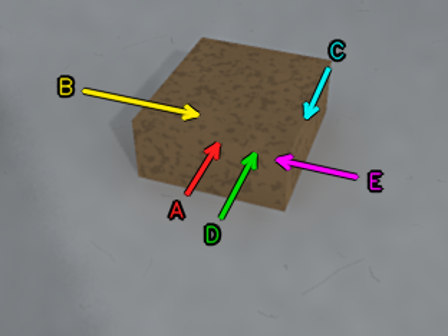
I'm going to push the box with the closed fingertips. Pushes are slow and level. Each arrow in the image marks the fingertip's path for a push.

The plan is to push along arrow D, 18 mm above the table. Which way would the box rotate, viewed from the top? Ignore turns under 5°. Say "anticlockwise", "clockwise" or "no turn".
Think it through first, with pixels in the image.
The push goes from (221, 217) to (254, 155).
In the image, it goes mostly up.
The center of mass is at (239, 115).
The push's line passes right of the center of mass.
Pushing up, right of the center of mass, turns it counterclockwise.
Answer: anticlockwise
